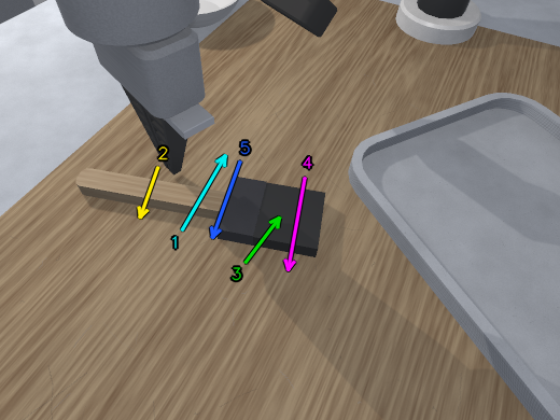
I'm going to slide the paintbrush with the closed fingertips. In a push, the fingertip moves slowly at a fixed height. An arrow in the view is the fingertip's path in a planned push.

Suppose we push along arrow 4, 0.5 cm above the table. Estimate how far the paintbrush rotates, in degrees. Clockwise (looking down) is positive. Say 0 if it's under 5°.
35
